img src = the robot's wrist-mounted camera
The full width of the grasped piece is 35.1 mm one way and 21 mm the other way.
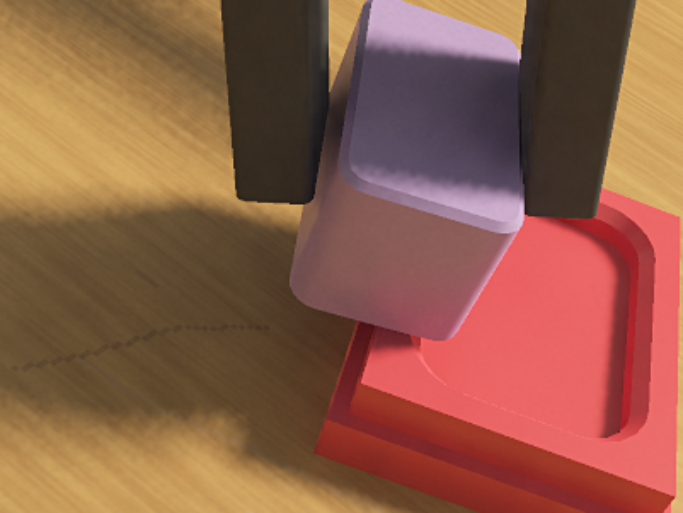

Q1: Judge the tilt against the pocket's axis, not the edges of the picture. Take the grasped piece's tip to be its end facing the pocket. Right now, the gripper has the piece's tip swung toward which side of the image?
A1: Left
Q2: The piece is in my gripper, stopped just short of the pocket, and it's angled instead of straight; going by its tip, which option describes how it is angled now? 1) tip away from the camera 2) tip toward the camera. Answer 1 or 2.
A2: 1
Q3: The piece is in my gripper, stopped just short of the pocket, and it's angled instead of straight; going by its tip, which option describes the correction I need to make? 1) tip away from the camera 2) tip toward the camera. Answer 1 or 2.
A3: 2
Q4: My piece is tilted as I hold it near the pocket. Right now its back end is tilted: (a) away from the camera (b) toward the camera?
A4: b
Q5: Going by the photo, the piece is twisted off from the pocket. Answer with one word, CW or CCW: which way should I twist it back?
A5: CW
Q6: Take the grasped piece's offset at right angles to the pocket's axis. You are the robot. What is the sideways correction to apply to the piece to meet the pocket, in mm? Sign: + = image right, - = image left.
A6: +22.2 mm
